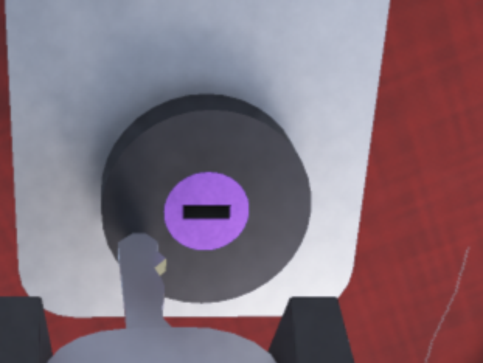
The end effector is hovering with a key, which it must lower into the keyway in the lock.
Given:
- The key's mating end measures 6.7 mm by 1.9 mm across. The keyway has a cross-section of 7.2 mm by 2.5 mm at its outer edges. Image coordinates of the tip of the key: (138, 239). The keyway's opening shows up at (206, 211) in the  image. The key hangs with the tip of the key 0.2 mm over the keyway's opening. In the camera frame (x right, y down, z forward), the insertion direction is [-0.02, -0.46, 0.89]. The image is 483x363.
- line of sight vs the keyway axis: 25°
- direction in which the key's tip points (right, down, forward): [-0.05, -0.46, 0.88]
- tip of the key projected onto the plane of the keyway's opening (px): (138, 238)

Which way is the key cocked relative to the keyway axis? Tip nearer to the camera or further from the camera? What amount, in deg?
0°

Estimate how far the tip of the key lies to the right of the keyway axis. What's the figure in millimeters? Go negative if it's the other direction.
-10.7

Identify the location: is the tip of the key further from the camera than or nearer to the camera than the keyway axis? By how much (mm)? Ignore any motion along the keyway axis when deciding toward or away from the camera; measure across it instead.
further, 2.5 mm

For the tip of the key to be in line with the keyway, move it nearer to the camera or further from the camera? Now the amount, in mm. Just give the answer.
nearer, 2.5 mm

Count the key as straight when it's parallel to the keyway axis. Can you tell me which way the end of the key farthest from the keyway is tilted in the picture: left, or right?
Right

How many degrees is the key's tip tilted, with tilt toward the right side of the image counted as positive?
-2°

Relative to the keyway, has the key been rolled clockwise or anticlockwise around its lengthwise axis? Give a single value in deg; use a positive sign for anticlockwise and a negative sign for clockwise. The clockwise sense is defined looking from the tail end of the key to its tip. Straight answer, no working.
0
